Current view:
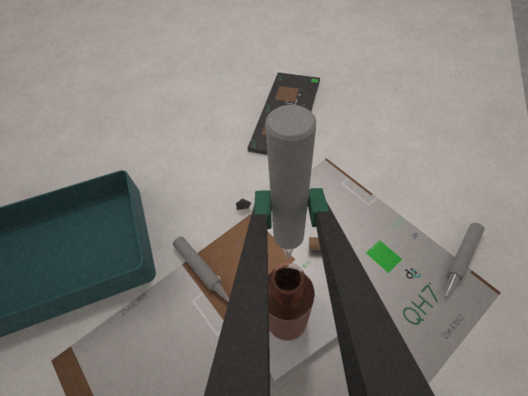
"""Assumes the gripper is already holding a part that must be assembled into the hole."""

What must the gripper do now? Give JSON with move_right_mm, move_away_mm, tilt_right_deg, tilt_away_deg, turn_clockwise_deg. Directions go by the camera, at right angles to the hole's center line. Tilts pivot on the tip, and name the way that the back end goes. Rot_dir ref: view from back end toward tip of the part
{"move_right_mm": 0.0, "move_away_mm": 1.5, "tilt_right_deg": 0, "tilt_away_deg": 0, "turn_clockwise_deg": 0}
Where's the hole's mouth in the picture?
(287, 277)
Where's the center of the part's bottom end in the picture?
(288, 257)
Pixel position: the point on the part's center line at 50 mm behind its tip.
(289, 211)
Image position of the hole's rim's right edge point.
(300, 278)
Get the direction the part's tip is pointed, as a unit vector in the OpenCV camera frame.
[0.04, 0.54, 0.84]
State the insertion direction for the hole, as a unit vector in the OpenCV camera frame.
[0.04, 0.53, 0.84]
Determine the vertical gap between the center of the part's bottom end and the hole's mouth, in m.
0.0386 m
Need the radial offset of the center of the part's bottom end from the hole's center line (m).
0.0015 m
